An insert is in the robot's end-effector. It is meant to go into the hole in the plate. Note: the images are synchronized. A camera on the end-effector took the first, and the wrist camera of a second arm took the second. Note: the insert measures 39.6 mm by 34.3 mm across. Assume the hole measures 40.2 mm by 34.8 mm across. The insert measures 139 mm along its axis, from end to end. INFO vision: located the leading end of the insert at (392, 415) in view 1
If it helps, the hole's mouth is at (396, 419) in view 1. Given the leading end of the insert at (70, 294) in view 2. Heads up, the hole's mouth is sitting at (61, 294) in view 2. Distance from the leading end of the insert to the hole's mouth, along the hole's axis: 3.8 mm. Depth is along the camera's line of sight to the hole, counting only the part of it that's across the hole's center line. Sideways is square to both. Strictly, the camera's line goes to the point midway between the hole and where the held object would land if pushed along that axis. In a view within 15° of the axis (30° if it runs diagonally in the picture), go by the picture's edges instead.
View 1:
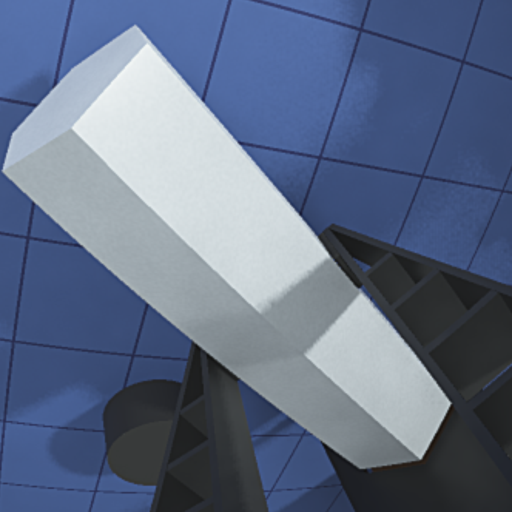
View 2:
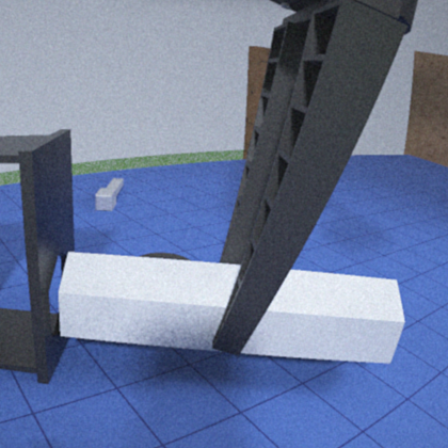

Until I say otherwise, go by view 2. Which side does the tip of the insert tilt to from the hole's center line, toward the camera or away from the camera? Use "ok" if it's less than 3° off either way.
ok
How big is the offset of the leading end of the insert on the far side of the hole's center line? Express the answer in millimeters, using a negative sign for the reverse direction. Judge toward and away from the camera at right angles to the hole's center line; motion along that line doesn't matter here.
0
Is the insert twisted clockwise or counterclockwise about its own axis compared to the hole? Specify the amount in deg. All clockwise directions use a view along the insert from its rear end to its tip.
0.0°
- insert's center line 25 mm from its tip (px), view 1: (358, 382)
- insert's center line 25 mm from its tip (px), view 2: (128, 299)
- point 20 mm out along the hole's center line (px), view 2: (107, 298)
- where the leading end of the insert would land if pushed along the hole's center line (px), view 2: (61, 294)
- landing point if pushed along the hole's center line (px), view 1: (397, 419)
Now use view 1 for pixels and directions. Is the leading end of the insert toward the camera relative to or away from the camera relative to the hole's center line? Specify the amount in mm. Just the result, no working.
0 mm
